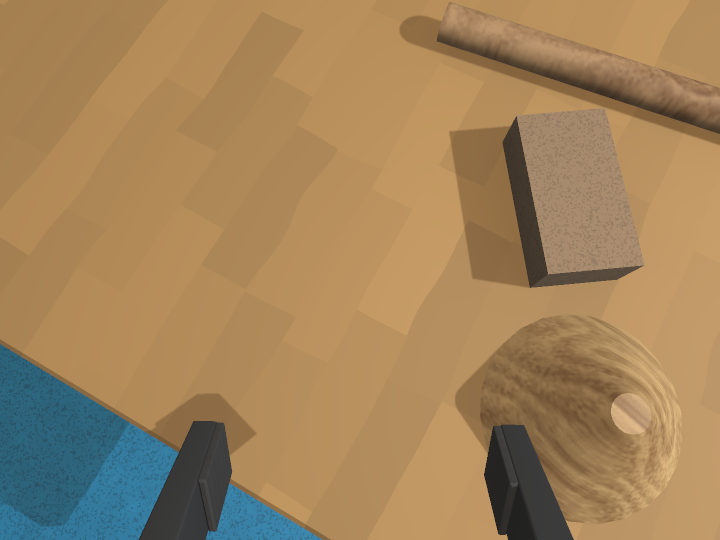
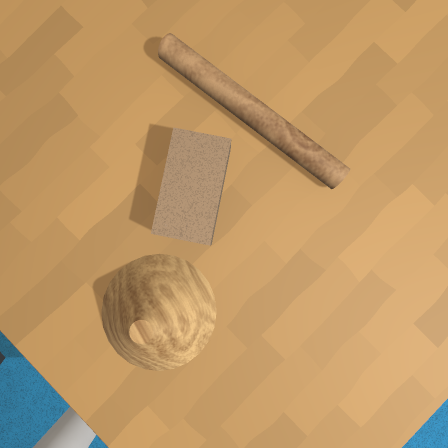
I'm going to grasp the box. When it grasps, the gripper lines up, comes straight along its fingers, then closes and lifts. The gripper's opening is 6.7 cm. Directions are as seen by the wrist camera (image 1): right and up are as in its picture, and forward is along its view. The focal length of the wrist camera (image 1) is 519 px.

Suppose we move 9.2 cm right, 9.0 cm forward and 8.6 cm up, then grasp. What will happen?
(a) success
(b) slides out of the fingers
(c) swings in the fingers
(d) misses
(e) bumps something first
a

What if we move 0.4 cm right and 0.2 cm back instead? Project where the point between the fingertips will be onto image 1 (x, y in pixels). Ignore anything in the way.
[373, 451]

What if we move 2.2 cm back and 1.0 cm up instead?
[358, 437]

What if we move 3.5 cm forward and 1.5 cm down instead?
[358, 457]

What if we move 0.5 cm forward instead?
[358, 442]
